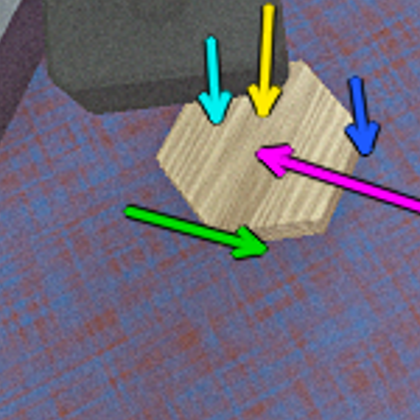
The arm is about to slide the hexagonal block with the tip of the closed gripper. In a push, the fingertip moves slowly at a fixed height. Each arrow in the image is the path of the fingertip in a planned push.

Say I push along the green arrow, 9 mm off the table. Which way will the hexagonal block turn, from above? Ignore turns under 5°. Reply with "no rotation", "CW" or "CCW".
CCW
